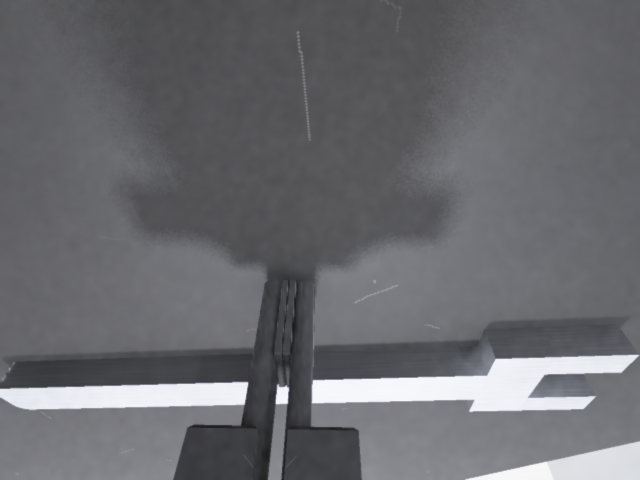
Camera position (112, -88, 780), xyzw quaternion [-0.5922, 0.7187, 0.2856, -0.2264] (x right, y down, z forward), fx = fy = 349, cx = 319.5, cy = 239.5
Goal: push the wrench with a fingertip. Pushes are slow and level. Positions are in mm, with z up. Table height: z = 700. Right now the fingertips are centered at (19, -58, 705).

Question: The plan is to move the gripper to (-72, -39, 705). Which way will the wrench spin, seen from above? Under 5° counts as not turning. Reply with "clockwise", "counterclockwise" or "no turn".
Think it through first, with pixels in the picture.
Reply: The push goes from (290, 298) to (297, 407).
In the picture, it goes mostly down.
The center of mass is at (317, 377).
The push's line passes left of the center of mass.
Pushing down, left of the center of mass, turns it counterclockwise.
Answer: counterclockwise
